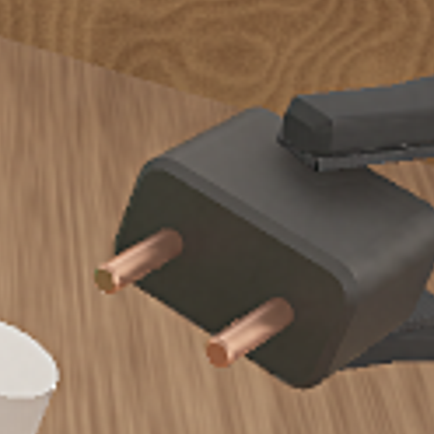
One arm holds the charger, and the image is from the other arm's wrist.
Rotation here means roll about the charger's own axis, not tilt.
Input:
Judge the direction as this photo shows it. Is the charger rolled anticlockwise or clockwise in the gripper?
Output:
Clockwise
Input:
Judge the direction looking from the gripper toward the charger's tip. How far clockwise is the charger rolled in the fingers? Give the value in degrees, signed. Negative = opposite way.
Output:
-16
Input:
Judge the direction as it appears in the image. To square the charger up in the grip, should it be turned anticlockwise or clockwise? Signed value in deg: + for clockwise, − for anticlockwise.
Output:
-16
